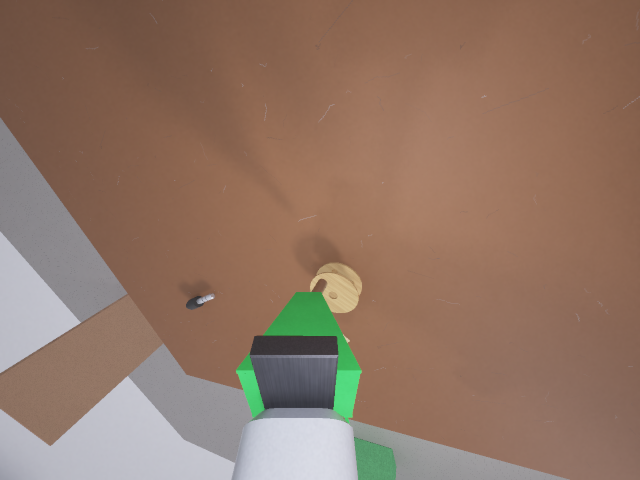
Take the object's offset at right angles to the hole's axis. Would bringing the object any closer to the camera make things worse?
Yes
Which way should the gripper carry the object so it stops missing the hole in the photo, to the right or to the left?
It should carry it to the right.
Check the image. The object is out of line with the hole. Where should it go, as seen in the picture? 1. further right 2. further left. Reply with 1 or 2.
1
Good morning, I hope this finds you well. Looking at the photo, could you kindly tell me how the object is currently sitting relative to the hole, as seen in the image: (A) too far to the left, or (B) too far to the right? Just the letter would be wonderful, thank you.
A
